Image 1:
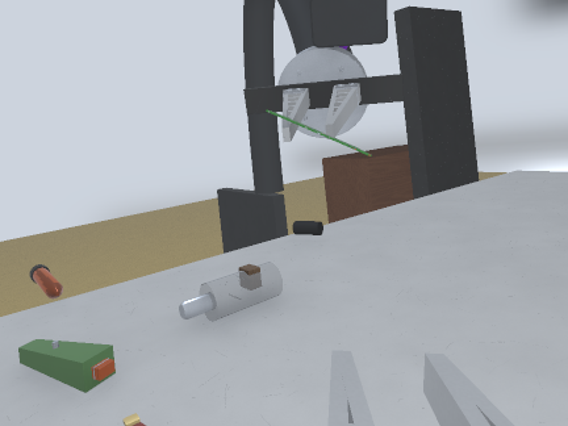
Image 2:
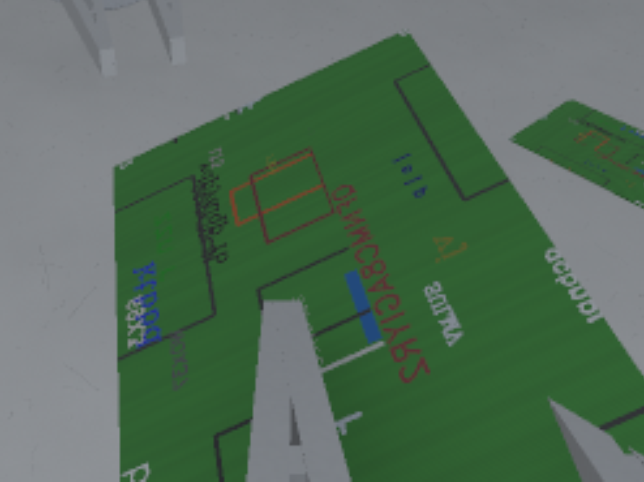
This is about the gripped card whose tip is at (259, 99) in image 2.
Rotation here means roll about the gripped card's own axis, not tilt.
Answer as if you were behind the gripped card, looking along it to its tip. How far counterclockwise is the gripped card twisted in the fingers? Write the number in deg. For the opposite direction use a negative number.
28
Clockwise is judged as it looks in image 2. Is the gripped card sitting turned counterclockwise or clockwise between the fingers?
Counterclockwise
